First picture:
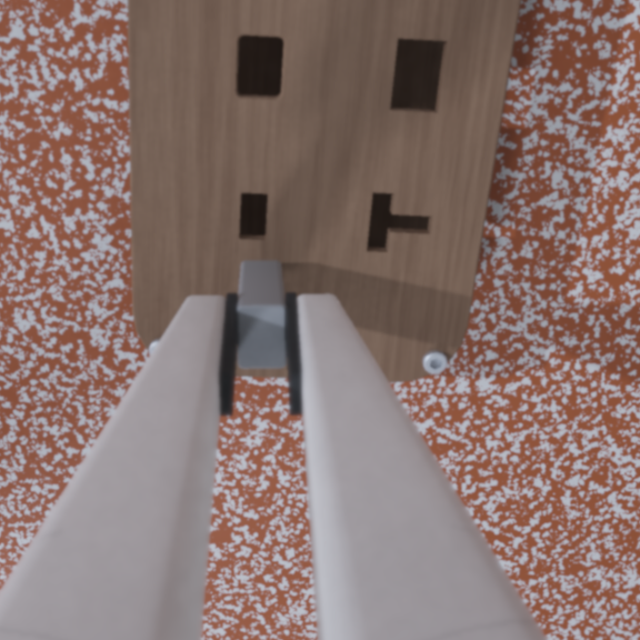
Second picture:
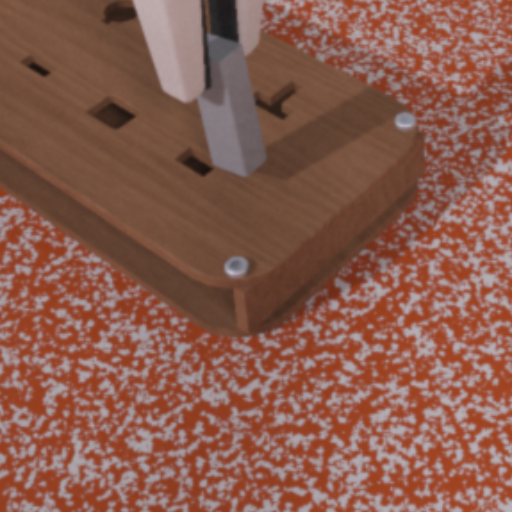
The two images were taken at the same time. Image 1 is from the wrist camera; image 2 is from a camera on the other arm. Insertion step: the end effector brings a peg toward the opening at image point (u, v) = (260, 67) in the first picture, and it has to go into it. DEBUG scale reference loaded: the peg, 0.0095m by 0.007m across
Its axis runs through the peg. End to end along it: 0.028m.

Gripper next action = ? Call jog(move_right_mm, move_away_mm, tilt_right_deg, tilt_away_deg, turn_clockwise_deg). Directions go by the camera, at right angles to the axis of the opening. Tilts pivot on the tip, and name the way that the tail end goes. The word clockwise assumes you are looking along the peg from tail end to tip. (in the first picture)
jog(-0.7, -37.1, 0, 8, 4)
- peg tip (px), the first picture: x=261, y=286
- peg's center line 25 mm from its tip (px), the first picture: x=261, y=331
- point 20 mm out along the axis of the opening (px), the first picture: x=259, y=88
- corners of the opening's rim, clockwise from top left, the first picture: x=238, y=34, x=284, y=37, x=281, y=99, x=236, y=96
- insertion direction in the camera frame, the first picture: [-0.02, -0.38, 0.92]
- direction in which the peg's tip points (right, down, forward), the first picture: [-0.03, -0.25, 0.97]
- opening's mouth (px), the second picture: x=113, y=111
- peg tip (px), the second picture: x=240, y=162
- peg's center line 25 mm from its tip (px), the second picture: x=216, y=59
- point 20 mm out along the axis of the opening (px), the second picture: x=101, y=39
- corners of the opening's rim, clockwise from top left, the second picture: x=85, y=111, x=111, y=93, x=141, y=111, x=116, y=129
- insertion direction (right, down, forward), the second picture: [0.05, 0.85, 0.53]
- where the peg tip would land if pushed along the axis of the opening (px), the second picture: x=242, y=180
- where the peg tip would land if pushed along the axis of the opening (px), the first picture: x=261, y=275
